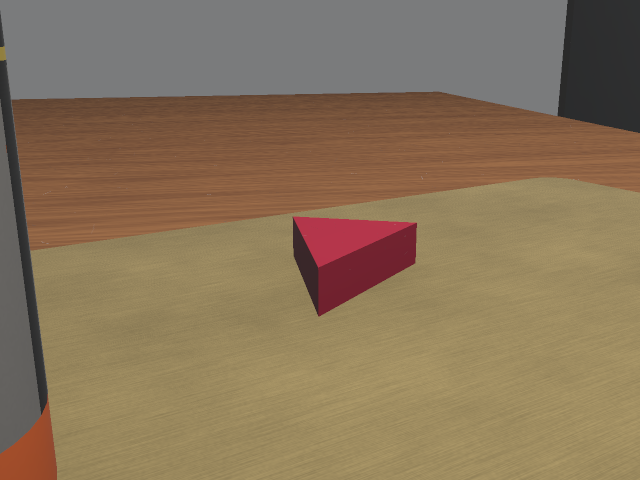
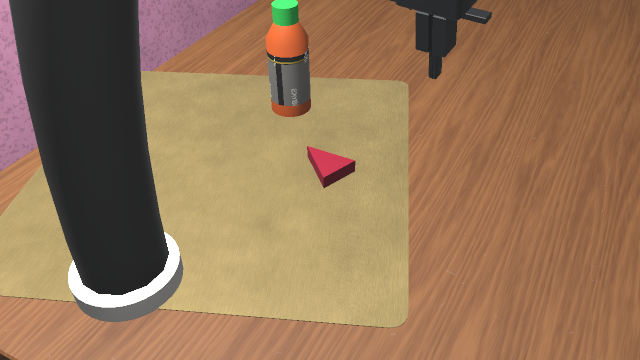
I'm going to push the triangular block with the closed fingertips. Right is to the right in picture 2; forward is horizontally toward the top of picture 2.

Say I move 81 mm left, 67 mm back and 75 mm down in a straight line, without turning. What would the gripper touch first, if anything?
Nothing
